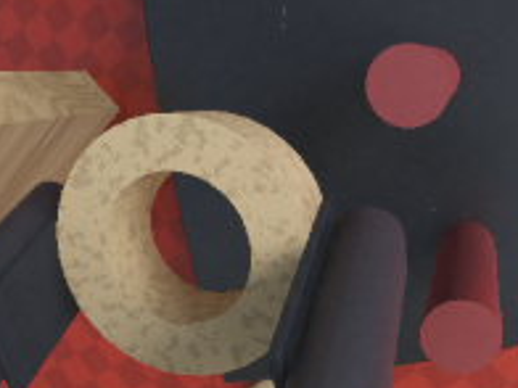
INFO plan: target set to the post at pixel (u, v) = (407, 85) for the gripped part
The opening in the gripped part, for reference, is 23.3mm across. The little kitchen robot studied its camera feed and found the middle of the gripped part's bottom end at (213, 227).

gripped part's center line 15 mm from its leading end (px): (184, 243)
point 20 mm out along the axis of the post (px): (395, 91)
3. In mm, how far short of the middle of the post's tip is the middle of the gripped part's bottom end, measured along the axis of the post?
Hard to tell when looking along the axis: roughly 3 to 17 mm. A side view would settle it.
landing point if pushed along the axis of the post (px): (234, 213)
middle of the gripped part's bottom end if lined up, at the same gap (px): (401, 88)
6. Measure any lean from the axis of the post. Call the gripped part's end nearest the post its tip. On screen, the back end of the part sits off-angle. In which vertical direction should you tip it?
Down
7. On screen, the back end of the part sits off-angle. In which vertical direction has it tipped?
Up
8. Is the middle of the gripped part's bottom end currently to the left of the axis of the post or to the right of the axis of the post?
left
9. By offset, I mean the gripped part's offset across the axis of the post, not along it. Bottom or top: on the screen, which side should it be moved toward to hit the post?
top
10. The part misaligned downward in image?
Yes
